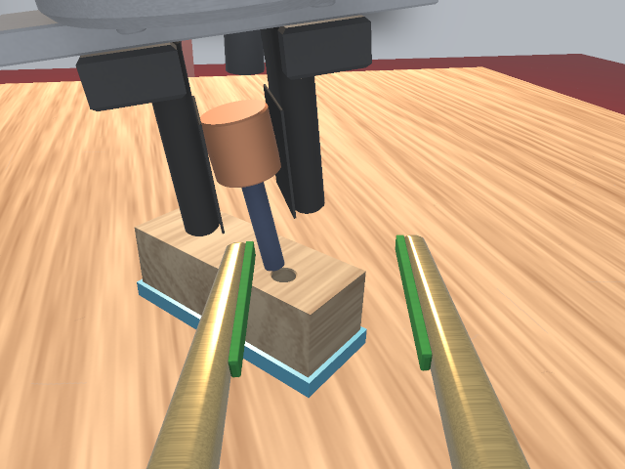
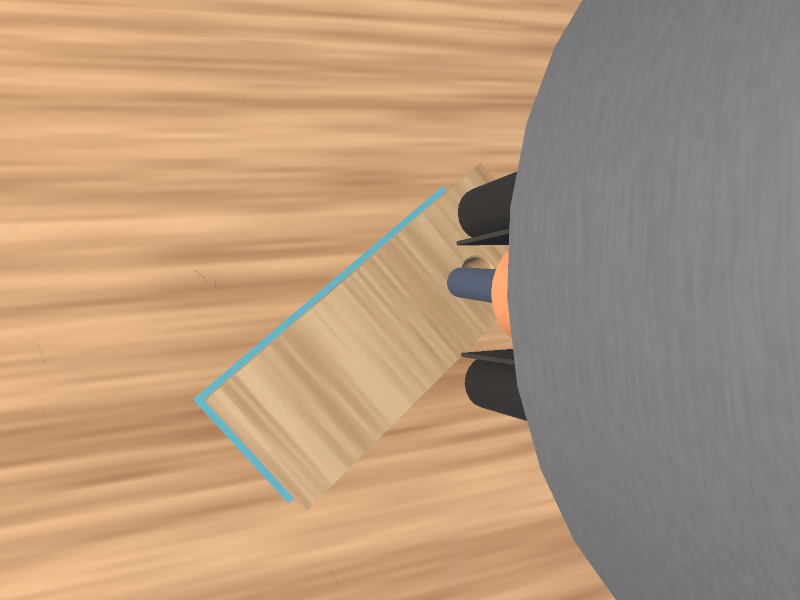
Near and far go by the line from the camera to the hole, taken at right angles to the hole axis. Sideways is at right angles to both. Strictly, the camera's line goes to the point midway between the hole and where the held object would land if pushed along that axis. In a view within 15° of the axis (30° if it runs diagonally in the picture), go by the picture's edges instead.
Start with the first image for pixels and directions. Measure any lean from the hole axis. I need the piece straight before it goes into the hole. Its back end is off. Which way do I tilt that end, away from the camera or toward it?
Away from the camera.
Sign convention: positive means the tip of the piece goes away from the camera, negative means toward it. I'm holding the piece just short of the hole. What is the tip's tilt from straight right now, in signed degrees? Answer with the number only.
2
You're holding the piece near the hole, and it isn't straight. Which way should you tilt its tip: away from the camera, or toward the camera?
toward
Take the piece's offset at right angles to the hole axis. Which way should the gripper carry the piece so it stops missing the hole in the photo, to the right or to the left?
It should carry it to the right.
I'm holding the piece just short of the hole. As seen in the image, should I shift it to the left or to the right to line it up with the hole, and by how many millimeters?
To the right, 3 mm
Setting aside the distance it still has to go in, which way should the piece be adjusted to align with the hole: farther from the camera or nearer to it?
Nearer
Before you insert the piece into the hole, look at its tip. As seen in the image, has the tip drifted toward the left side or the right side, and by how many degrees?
The right side, 12 degrees
